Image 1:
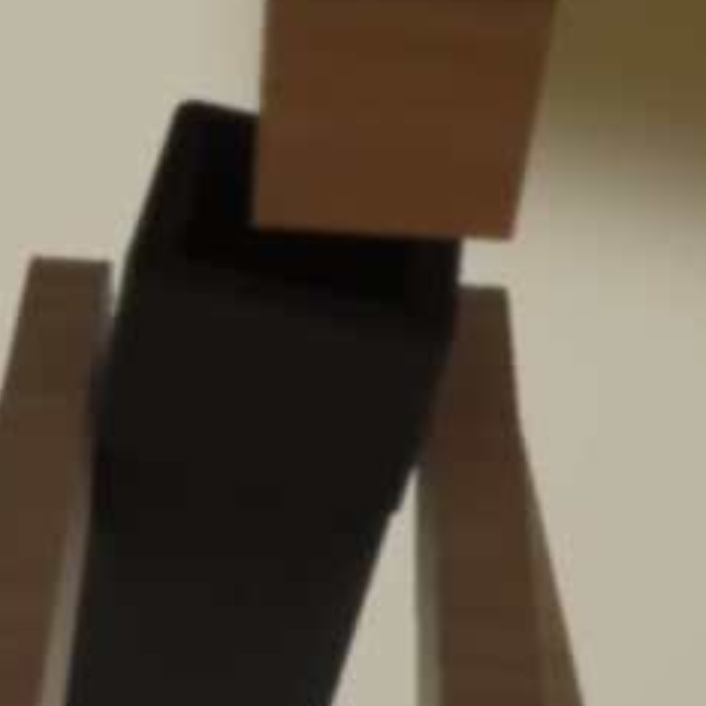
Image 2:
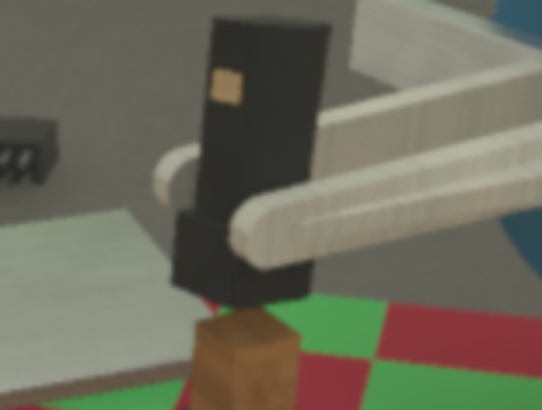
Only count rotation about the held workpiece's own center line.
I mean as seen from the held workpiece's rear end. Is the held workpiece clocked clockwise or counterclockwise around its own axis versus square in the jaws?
counterclockwise

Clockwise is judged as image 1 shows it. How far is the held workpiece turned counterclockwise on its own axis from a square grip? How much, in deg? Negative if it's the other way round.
-6

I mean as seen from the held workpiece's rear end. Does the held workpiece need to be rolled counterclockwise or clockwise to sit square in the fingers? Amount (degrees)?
clockwise, 6 degrees
